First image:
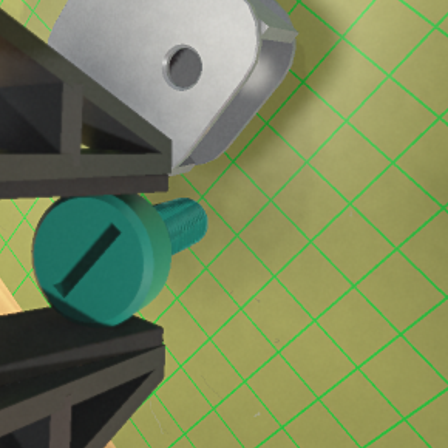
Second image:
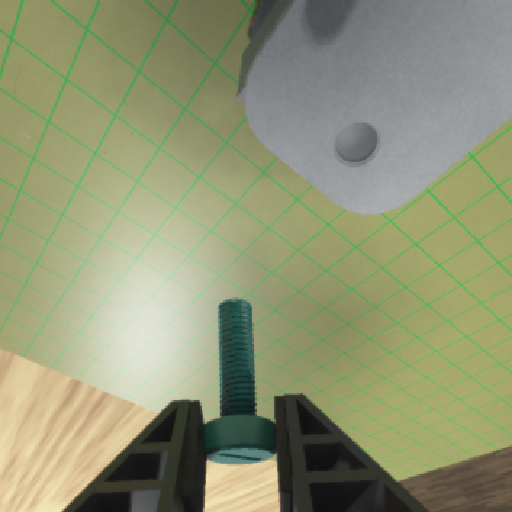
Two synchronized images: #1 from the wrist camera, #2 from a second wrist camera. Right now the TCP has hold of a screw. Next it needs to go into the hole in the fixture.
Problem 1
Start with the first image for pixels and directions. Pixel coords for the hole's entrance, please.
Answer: (181, 67)

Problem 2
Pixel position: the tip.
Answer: (185, 221)

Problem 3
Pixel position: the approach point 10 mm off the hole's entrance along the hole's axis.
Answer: (157, 66)

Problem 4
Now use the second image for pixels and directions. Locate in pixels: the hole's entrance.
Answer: (357, 145)

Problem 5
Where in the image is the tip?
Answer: (234, 307)

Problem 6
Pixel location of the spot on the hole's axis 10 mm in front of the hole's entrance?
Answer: (359, 173)

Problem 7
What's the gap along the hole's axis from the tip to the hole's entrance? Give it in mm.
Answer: 30.3 mm

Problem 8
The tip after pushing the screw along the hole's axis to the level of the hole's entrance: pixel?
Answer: (243, 217)

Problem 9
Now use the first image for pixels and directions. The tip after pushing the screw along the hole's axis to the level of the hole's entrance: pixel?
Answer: (258, 193)

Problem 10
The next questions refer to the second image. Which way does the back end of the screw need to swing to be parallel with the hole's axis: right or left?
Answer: Left

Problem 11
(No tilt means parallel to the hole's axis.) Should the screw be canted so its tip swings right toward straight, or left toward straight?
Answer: Right

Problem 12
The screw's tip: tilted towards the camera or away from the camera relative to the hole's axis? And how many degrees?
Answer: Towards, 12°

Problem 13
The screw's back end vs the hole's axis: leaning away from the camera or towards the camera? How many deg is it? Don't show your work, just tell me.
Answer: Away, 12°

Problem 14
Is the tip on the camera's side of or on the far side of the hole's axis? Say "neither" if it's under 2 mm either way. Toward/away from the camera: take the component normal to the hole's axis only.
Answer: Far side

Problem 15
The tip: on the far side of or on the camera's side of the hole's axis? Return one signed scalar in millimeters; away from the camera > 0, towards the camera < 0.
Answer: 17.6

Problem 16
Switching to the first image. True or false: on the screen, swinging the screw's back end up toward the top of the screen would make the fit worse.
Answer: True

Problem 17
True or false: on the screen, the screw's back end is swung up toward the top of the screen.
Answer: True
